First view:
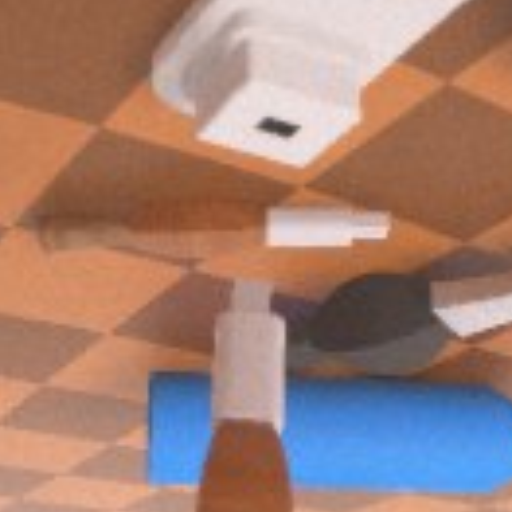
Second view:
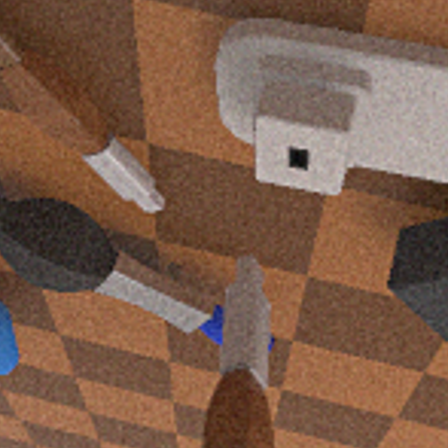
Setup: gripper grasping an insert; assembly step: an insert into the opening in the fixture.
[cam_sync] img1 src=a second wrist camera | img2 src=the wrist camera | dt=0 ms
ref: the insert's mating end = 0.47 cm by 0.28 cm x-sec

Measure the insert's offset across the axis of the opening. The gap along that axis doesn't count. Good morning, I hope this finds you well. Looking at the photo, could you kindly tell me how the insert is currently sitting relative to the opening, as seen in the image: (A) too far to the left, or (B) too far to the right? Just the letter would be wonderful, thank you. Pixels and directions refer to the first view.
A
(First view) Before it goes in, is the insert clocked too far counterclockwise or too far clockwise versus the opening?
counterclockwise
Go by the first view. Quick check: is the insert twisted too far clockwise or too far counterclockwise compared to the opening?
counterclockwise
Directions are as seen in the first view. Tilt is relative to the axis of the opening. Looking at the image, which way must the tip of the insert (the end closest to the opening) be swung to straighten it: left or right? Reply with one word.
left
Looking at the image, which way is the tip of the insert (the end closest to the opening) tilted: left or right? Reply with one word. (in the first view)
right
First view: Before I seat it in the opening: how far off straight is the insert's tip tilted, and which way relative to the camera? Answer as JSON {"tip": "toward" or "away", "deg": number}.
{"tip": "away", "deg": 15}
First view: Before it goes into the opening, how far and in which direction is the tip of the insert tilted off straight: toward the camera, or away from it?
15° away from the camera
